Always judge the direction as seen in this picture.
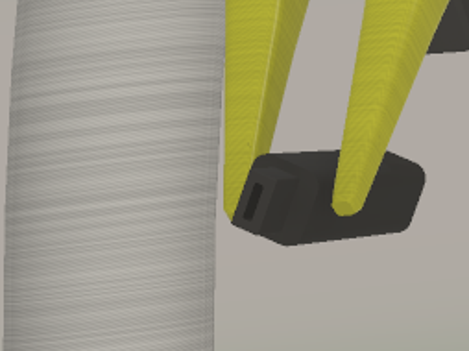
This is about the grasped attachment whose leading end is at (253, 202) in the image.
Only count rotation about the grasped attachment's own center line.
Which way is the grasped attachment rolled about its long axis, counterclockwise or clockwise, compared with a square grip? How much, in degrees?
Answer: Clockwise, 27°
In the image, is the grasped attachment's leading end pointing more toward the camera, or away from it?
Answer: Toward
